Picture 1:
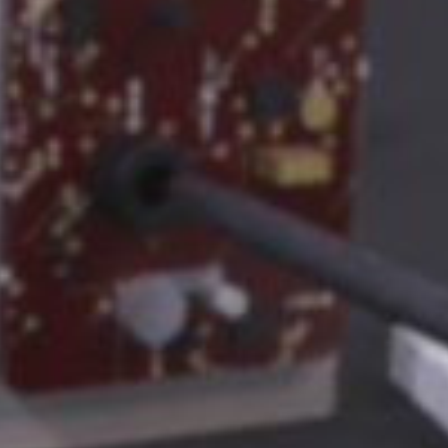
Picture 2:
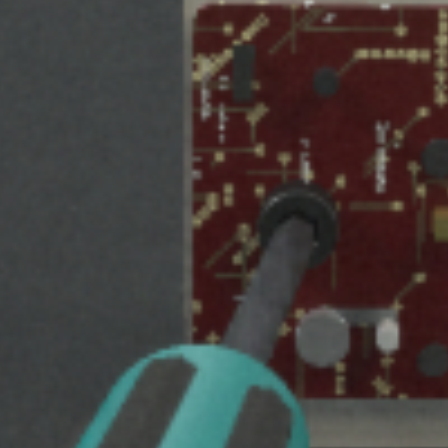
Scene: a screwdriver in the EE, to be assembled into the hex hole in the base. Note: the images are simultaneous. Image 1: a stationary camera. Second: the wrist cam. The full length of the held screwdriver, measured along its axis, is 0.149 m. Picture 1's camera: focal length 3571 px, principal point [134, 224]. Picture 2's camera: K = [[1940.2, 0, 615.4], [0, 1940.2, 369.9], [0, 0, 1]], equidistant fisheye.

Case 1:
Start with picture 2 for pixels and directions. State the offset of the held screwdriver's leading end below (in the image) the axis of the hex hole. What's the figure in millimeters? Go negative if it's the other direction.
-0.8
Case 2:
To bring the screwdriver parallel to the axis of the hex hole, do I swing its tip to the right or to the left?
Left
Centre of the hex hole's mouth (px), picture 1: [157, 187]
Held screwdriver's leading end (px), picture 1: [185, 192]
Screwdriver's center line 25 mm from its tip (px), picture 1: [285, 241]
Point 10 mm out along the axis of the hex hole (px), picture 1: [201, 205]
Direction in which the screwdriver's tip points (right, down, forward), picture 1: [-0.44, -0.23, 0.87]
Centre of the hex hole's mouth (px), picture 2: [297, 231]
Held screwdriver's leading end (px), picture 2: [295, 236]
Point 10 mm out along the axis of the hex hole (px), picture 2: [296, 248]
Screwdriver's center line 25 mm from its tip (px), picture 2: [274, 284]
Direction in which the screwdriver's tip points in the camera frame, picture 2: [-0.05, -0.30, 0.95]
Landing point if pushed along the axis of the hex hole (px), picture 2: [296, 225]
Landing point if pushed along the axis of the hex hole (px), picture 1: [156, 181]
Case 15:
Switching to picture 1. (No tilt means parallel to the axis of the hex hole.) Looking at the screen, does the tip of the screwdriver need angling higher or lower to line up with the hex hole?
Lower
